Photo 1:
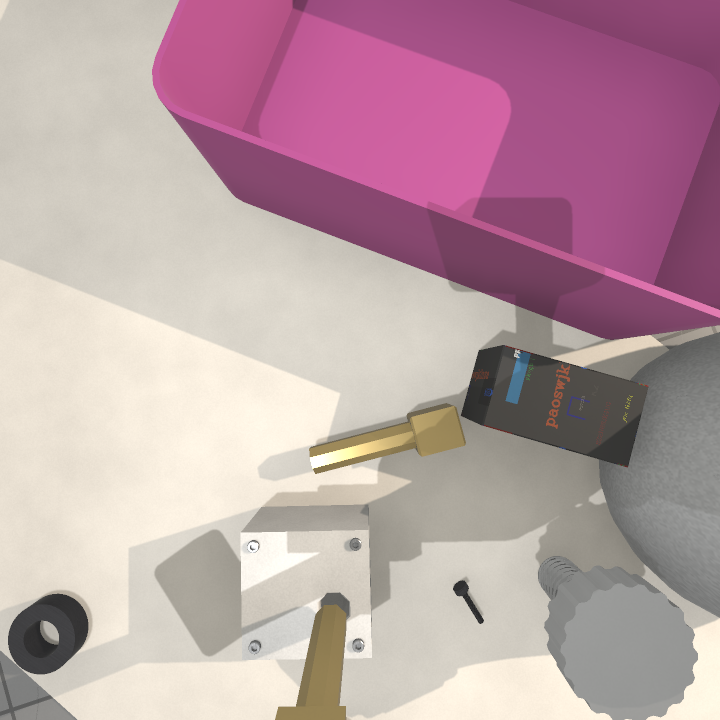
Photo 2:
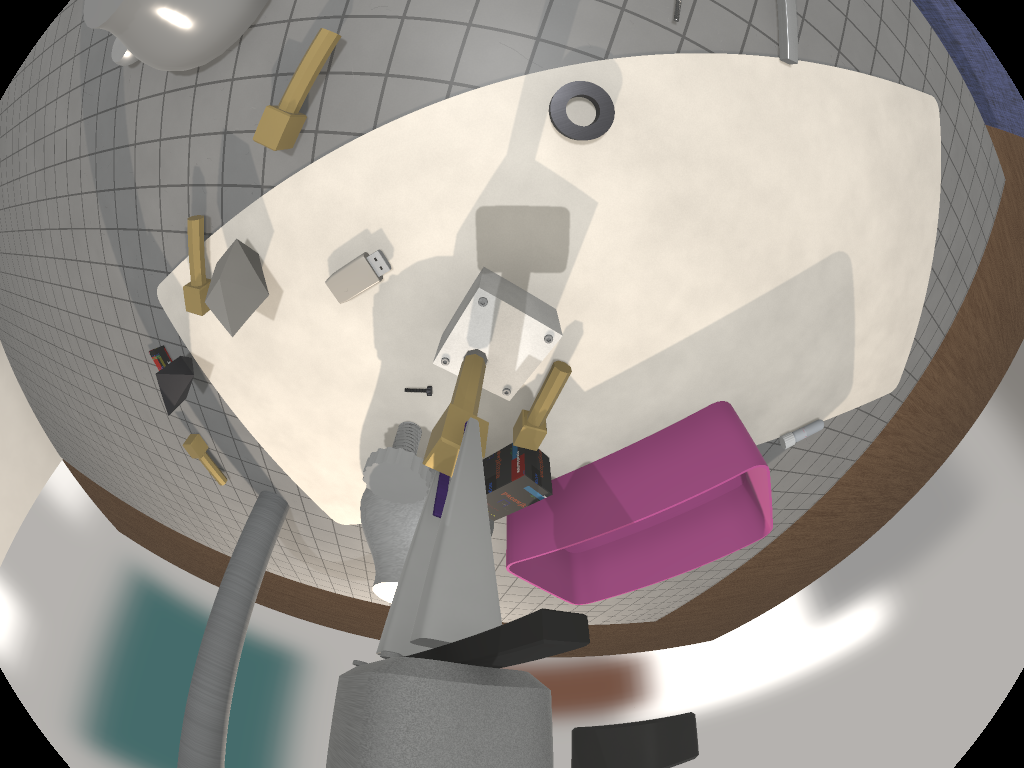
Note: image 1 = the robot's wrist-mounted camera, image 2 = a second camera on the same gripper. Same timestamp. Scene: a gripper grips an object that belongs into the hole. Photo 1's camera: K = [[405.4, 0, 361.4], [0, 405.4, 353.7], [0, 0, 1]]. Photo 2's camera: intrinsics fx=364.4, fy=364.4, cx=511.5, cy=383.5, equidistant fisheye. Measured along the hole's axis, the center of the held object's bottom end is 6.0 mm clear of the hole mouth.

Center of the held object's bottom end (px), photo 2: [473, 364]
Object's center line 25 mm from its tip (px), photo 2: [467, 391]
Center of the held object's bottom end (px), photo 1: [331, 620]
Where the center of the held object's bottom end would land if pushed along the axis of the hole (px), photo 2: [474, 358]
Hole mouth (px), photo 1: [333, 609]
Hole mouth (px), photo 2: [475, 359]
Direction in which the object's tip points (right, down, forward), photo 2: [0.04, -0.58, 0.82]
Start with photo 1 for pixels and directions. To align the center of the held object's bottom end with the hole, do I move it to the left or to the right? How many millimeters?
0.4 mm right
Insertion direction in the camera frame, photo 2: [0.00, -0.60, 0.80]
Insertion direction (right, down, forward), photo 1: [0.02, 0.05, 1.00]
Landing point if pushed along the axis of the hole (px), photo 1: [332, 611]
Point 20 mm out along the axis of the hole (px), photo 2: [472, 381]
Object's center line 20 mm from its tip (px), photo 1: [325, 657]
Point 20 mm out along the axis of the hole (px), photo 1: [328, 641]
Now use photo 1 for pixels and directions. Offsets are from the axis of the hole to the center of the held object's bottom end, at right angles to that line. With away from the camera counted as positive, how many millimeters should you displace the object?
-0.9 mm
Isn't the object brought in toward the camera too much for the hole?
No
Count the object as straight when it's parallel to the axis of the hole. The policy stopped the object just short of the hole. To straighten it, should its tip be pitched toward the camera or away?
Its tip should be pitched away from the camera.
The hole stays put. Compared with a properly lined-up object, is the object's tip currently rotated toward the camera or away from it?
The tip is rotated 3° toward the camera.
